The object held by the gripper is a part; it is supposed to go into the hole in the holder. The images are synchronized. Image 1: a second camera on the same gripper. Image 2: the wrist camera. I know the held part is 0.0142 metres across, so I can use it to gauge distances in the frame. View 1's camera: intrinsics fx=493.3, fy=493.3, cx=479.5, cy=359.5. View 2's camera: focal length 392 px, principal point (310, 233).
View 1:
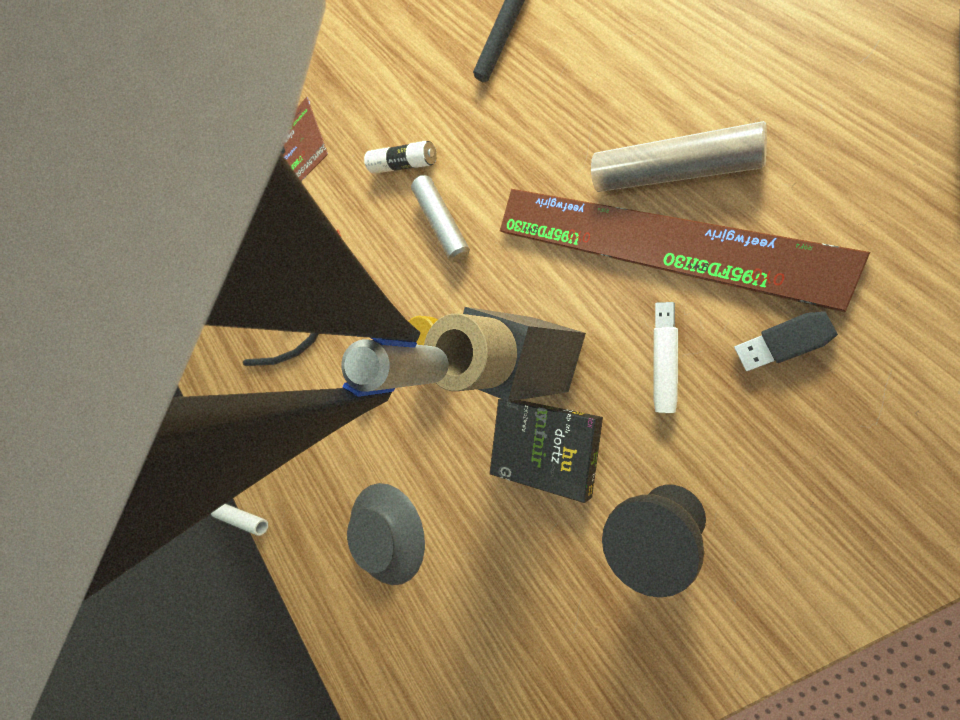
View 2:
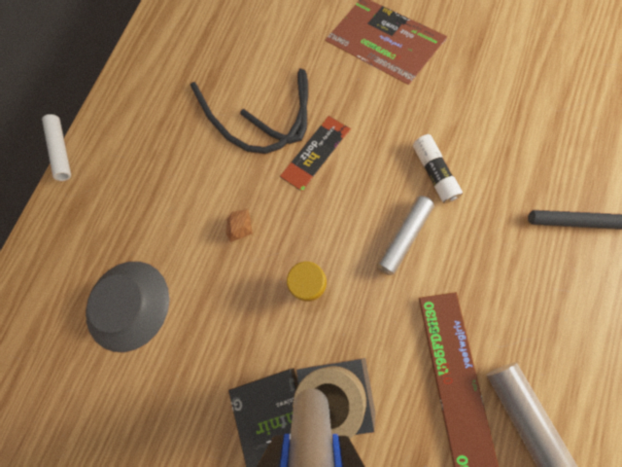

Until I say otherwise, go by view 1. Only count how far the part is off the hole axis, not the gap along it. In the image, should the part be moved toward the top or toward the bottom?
Top
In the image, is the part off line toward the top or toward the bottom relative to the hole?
Toward the bottom
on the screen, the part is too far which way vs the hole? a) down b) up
a
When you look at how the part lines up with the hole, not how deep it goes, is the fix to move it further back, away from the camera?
No
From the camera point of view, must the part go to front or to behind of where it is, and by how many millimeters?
To front, 4 mm
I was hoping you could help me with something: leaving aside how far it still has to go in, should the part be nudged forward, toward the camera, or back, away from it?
forward
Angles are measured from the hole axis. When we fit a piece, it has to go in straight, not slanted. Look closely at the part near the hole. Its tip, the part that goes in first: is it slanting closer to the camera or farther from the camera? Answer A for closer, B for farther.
B
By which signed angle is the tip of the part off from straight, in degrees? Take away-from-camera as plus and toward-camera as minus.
+19°
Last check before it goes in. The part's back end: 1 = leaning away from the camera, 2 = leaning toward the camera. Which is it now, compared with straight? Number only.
2
